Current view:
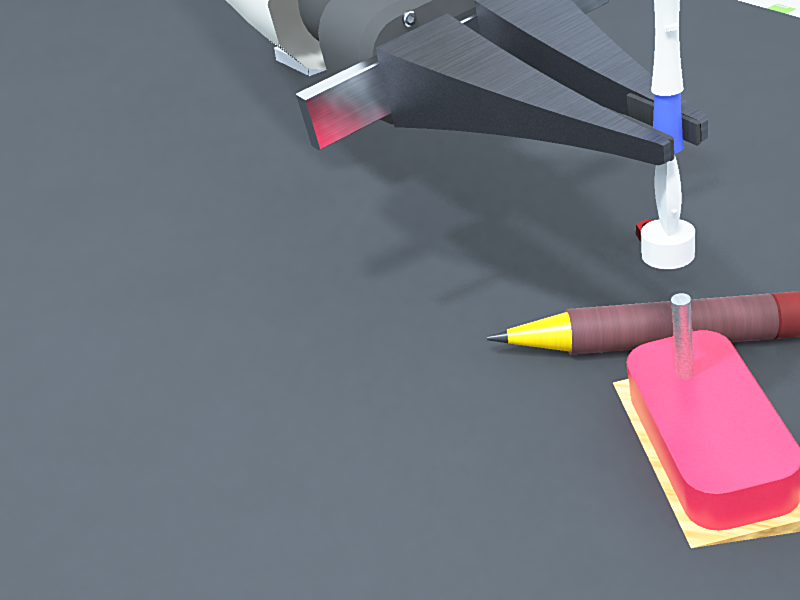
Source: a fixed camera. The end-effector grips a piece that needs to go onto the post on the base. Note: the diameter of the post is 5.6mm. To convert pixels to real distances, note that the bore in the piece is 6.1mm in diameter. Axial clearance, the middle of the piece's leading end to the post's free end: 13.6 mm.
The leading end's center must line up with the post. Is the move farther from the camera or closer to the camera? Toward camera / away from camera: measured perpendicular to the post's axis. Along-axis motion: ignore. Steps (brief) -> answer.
Leading end at (668, 255), post at (680, 299)
Gap along the axis ≈ 13.6 mm
Pushed straight on, it lands at (670, 292)
Its miss has a component of 7.8 px farther from the camera
Scale that way ≈ 2.06 px/mm
Offset = 7.8 / 2.06 = 3.8 mm
Answer: closer
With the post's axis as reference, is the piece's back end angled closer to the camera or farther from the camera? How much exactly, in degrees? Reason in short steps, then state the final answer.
Leading end at (668, 255)
50 mm back along its center line: (667, 97)
If it were straight, that would be at (657, 104)
The difference has a component of 5.9 px farther from the camera
At about 1.76 px/mm, that's 5.9 / 1.76 = 3.4 mm
Its back end leans asin(3.4 / 50) = 4° that way, so its leading end points closer to the camera
Answer: 4 degrees farther
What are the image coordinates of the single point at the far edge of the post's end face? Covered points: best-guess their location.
(680, 293)
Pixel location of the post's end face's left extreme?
(671, 299)
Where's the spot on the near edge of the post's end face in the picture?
(681, 305)
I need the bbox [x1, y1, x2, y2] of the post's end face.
[671, 293, 690, 305]
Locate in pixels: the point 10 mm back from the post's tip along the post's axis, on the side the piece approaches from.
(679, 272)
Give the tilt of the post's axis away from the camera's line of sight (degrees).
52
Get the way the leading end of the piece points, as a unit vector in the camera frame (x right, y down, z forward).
[0.15, 0.82, 0.55]
